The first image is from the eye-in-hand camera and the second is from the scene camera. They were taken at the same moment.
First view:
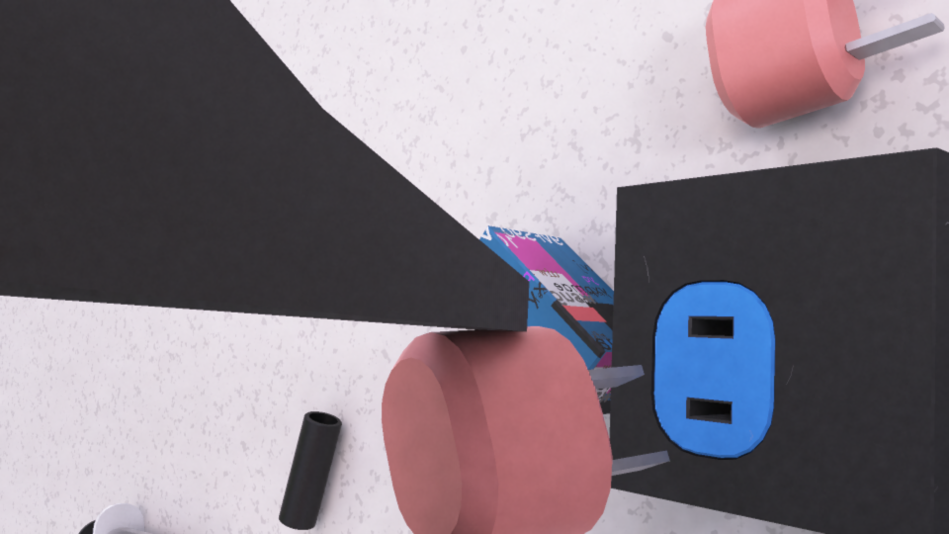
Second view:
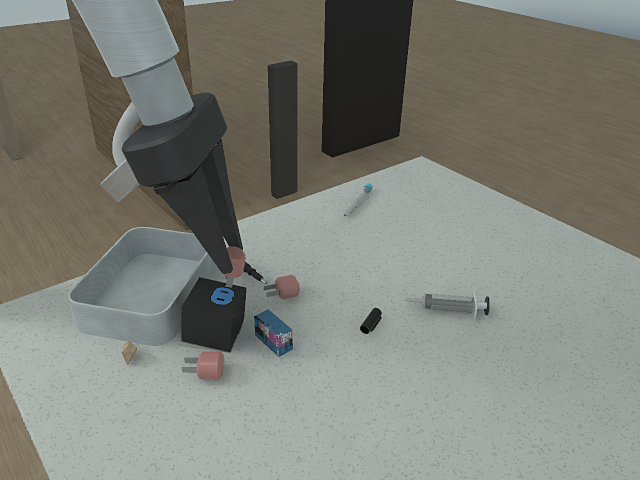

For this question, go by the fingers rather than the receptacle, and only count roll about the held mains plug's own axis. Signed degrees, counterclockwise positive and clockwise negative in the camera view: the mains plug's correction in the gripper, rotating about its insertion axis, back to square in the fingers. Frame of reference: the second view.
-21°
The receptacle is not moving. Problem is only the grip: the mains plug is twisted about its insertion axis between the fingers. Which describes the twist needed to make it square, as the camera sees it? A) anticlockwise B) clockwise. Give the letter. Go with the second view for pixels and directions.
B
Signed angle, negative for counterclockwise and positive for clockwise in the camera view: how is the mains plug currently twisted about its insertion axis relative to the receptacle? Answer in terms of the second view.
-21°
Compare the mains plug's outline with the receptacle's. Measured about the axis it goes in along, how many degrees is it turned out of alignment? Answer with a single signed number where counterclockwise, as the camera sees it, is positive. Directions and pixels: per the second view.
+21 degrees
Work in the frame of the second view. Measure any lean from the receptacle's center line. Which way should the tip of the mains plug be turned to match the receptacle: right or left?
Right
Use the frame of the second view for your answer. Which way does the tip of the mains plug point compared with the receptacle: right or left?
Left
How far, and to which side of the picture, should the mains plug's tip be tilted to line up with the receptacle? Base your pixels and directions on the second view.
7° to the right
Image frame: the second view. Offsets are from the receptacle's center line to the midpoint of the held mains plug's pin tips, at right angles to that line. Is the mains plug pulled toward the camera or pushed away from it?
pushed
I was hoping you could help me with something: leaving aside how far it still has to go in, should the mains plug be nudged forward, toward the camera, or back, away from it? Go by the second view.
forward
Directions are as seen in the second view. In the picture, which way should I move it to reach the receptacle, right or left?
left
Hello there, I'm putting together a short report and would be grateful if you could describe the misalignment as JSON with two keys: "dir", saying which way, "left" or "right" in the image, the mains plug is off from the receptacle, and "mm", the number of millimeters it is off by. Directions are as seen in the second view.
{"dir": "right", "mm": 5}
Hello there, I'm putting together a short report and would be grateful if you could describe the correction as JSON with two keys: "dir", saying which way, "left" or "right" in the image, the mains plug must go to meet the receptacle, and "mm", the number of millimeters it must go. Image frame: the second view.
{"dir": "left", "mm": 5}
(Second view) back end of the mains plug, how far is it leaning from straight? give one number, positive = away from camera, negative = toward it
+3°
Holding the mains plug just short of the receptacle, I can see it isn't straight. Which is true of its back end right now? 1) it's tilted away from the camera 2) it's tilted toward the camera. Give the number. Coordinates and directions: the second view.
1
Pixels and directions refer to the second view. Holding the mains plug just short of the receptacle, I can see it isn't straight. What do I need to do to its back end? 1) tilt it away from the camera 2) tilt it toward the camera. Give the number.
2
